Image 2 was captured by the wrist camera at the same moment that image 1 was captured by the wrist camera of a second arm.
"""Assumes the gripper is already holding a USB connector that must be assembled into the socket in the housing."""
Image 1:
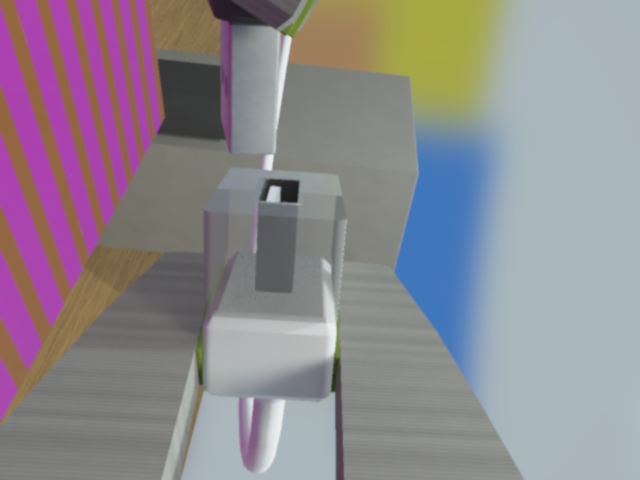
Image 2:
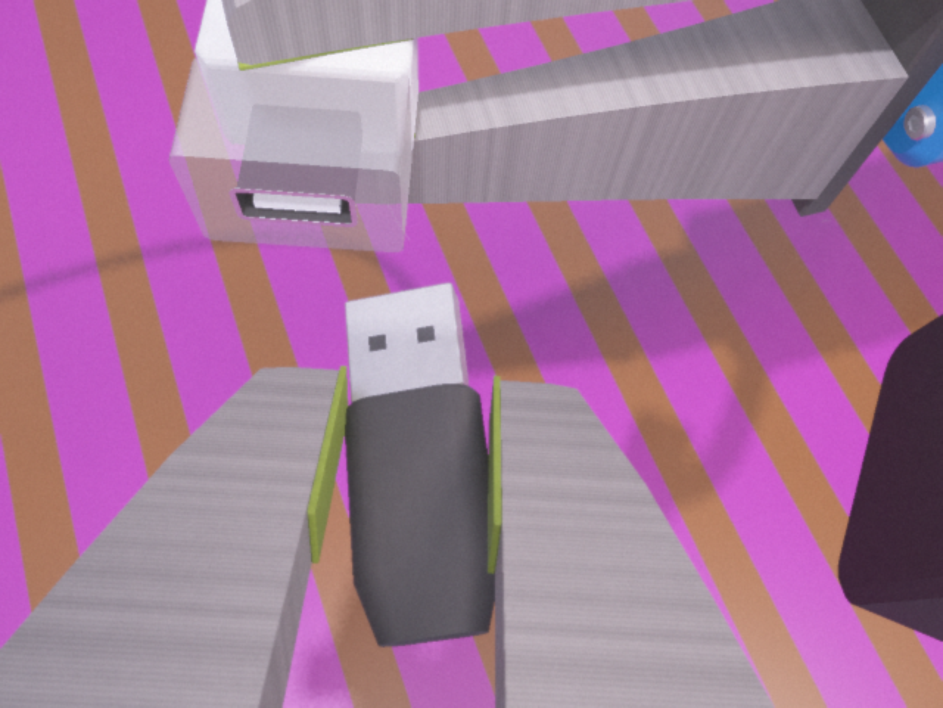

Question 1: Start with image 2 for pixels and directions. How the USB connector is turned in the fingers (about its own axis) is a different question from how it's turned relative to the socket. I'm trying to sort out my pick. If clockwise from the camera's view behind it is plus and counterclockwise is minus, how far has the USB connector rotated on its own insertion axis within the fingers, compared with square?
-13°

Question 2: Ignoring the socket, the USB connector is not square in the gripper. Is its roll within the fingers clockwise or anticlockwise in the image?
Anticlockwise

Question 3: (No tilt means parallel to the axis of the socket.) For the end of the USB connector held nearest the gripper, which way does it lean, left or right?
right

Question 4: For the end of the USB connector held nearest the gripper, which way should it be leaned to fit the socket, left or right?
left

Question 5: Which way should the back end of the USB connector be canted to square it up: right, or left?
It should be canted left.

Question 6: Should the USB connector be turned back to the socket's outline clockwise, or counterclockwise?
clockwise

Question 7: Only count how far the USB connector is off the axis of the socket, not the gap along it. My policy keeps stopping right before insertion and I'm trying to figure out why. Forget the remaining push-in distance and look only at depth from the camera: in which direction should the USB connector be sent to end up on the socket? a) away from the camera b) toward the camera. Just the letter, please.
b

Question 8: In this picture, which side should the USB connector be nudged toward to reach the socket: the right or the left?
It should be nudged toward the left.

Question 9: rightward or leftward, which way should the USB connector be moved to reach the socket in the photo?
leftward
